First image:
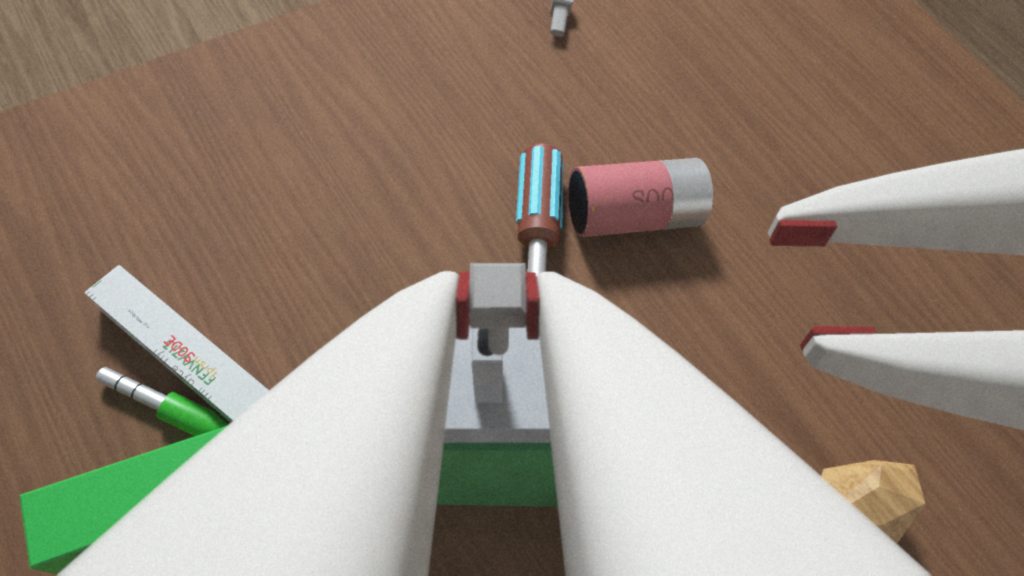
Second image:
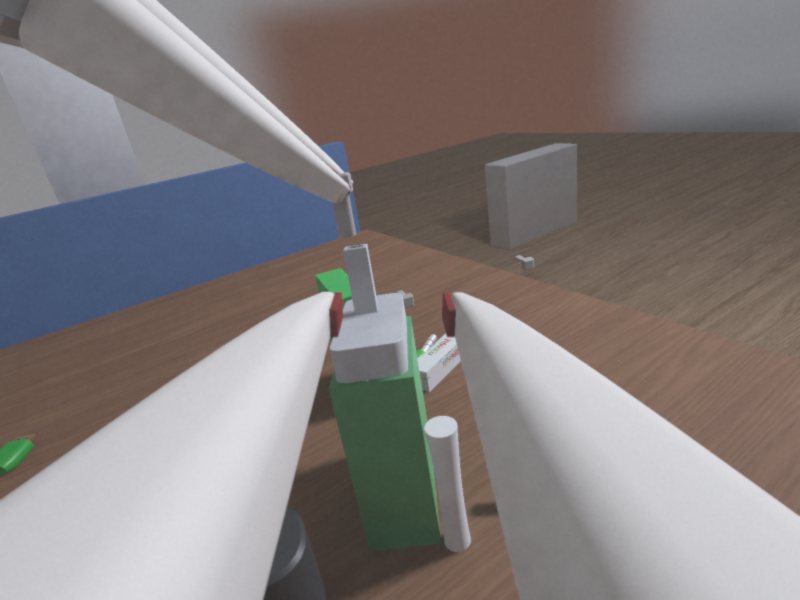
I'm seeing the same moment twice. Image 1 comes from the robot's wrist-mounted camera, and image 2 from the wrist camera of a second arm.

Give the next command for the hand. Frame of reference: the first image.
Move the held item 2.7 mm left and 2.2 mm farther from the camera. Then guide it straight in.
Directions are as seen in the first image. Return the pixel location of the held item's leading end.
x=498, y=339
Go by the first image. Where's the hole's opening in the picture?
x=487, y=340
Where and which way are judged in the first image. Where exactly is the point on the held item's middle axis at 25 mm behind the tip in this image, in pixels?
x=497, y=292
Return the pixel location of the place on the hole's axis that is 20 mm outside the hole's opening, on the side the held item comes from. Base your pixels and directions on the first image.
x=486, y=305
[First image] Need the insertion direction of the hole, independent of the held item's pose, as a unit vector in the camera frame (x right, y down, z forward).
[-0.02, 0.44, 0.90]
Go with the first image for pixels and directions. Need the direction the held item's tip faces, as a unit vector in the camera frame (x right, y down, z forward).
[-0.01, 0.44, 0.90]
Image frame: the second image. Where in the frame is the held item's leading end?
x=347, y=236
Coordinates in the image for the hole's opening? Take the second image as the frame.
x=355, y=246
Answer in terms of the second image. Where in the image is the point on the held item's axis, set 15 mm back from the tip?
x=341, y=203
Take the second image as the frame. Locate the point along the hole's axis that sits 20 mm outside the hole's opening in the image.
x=347, y=204
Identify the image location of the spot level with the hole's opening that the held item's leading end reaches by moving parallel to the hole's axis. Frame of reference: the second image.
x=350, y=248
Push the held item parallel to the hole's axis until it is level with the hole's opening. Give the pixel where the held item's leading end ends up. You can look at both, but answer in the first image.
x=498, y=348
